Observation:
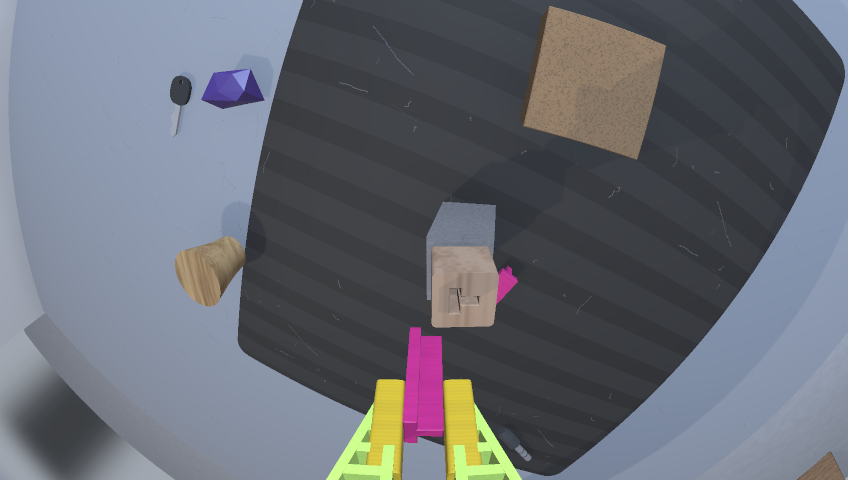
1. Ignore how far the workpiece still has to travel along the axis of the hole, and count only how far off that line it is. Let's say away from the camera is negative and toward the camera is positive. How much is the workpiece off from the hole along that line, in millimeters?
-5.4 mm

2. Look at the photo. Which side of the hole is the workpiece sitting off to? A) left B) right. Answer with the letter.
A

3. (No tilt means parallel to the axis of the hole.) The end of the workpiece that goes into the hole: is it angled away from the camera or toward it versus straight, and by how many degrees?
Toward the camera, 2°
